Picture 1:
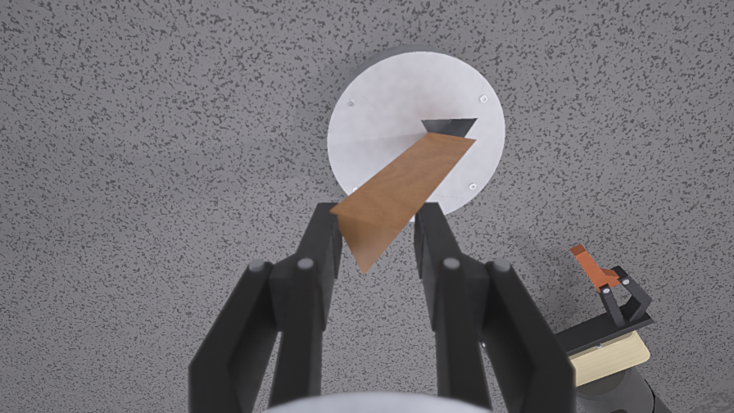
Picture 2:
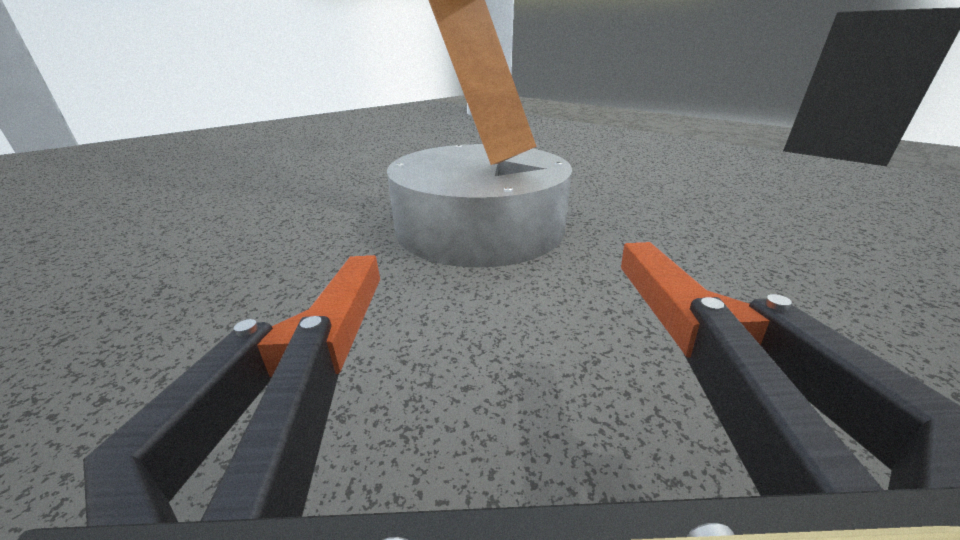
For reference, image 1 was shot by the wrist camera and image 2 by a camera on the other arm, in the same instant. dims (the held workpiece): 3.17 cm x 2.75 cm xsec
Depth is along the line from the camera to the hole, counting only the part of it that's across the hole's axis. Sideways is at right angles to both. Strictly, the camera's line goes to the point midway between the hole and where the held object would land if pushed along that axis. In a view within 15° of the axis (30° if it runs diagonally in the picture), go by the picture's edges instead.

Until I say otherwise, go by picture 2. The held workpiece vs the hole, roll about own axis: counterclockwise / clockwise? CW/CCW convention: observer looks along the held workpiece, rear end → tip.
Clockwise

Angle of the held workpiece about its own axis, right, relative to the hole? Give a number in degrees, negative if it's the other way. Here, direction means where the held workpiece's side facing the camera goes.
-2.0

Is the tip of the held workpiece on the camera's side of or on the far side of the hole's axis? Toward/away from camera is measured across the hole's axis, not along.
Camera's side

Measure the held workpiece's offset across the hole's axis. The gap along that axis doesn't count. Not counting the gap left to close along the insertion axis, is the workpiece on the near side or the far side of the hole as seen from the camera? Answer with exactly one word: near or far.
near

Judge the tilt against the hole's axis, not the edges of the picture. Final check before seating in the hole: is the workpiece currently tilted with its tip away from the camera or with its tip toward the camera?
It is tilted with its tip 16.9° toward the camera.

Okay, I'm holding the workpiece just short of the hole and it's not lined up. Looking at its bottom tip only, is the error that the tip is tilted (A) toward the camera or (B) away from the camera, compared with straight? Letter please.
A

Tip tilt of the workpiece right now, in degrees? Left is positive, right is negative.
-22.7°

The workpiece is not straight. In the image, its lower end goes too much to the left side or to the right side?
right
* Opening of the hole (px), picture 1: [447, 134]
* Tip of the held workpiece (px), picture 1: [450, 149]
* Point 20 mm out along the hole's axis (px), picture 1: [454, 145]
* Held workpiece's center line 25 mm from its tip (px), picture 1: [438, 162]
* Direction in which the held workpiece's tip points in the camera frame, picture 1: [0.47, -0.43, 0.77]
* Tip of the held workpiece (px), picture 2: [508, 158]
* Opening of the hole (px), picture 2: [513, 167]
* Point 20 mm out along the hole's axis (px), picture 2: [514, 135]
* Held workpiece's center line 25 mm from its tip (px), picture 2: [493, 118]
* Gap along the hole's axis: 7.7 mm
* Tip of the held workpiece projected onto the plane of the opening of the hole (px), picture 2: [508, 170]
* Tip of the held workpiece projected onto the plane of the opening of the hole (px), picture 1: [448, 145]
